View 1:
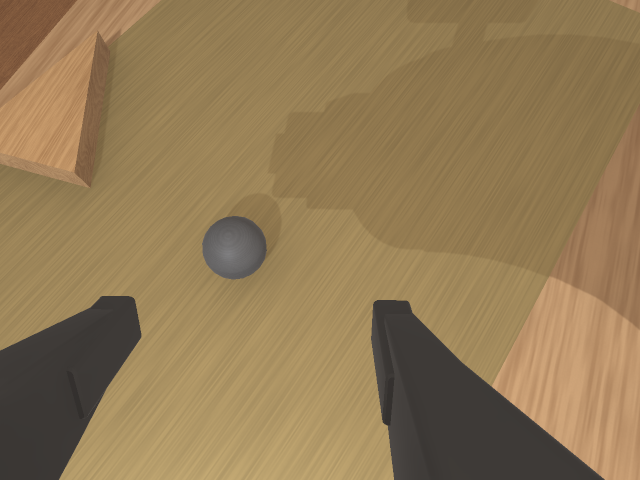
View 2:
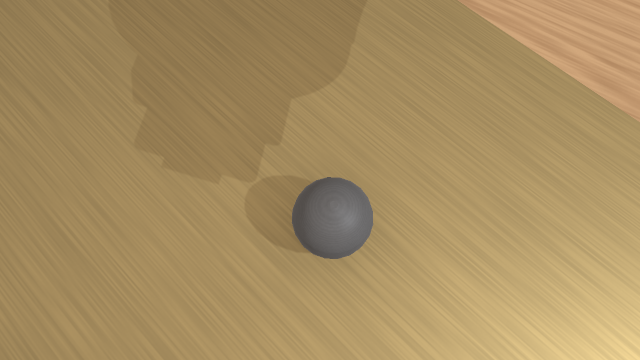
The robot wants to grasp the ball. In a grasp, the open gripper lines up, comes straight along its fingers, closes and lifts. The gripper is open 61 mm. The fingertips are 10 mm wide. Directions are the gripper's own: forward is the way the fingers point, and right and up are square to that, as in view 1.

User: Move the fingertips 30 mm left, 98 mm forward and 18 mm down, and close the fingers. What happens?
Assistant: It slips out of the fingers as they lift.

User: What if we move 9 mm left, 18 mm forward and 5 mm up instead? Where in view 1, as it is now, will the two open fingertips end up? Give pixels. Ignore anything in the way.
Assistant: (129, 268) and (335, 271)

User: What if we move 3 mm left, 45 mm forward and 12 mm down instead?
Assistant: (185, 277) and (350, 279)
